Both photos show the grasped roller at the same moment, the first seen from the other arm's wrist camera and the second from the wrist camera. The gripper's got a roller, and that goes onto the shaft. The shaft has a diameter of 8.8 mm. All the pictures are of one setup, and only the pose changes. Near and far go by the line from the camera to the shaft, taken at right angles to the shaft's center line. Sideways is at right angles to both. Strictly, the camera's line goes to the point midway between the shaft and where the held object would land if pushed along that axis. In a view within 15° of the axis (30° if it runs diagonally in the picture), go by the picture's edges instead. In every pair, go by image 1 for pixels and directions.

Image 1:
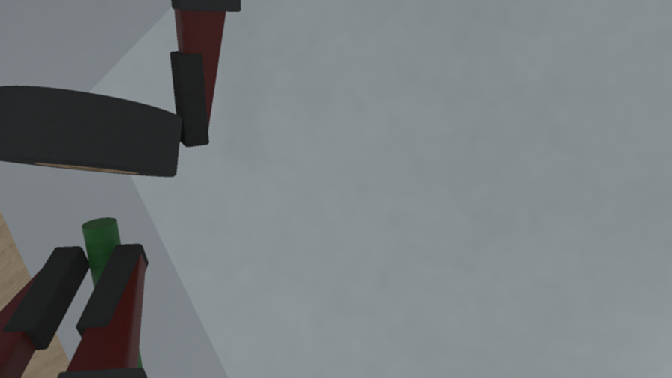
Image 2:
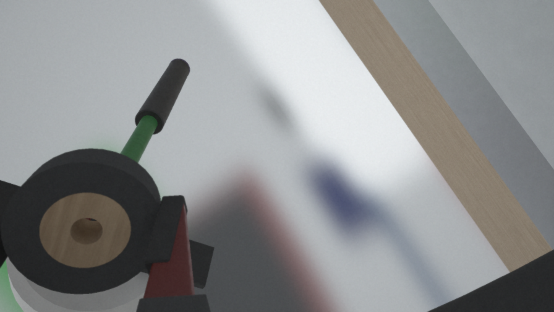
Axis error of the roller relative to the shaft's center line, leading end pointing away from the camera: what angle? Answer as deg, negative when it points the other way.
-14
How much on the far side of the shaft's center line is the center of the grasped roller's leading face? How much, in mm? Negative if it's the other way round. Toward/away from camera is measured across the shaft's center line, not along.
3.0
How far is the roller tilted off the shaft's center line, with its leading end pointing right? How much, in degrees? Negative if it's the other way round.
-15
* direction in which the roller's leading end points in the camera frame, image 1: [-0.08, 1.00, -0.05]

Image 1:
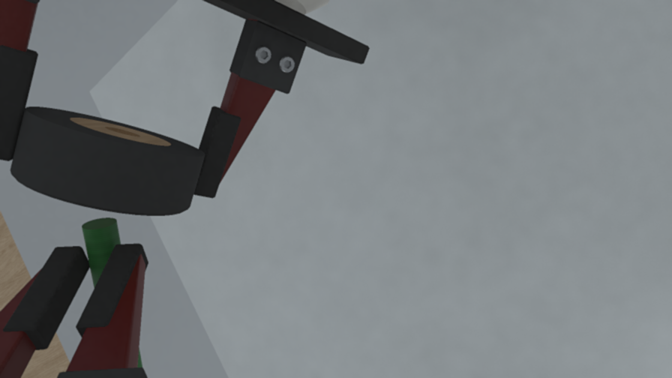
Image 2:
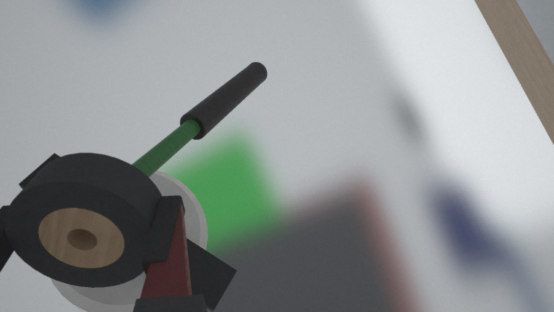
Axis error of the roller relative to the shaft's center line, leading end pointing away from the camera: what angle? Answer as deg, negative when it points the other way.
0
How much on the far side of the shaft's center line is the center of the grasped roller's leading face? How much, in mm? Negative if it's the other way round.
2.5
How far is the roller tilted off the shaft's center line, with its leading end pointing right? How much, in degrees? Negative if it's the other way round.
-22
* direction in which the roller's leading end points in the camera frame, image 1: [-0.30, 0.95, 0.09]

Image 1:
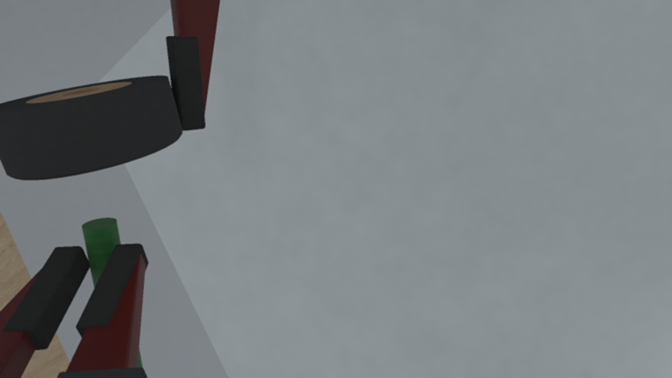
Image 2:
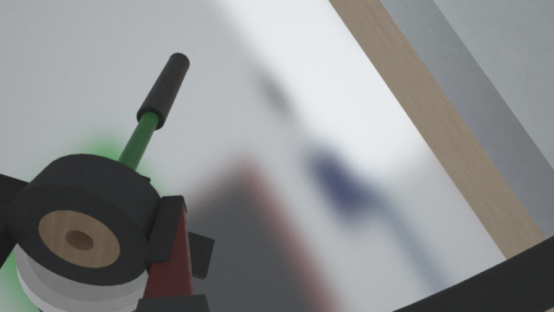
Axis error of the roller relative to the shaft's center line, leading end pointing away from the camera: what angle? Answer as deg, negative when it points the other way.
1
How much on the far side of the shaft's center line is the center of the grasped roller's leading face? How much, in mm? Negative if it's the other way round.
6.8
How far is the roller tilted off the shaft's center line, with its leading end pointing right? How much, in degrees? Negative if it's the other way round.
8
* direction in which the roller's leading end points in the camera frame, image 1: [0.14, 0.92, 0.36]
